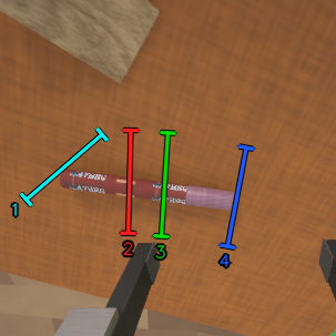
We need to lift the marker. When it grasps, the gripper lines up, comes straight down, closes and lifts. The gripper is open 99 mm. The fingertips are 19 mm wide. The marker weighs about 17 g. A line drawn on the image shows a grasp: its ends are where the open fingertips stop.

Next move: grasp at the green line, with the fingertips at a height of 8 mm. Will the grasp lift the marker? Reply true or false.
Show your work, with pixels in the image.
Open fingertips: (161, 236) and (167, 132)
Way in: clear.
The fingers overlap it by 8 mm from their tips.
Width at the pads: 15 mm
Once gripped, the pads press on it about 5° from head-on.
Weight: about 17 g
Center of mass: (152, 190), 11 mm horizontally from the middle of where it's gripped
The pads can hold that.
Answer: true
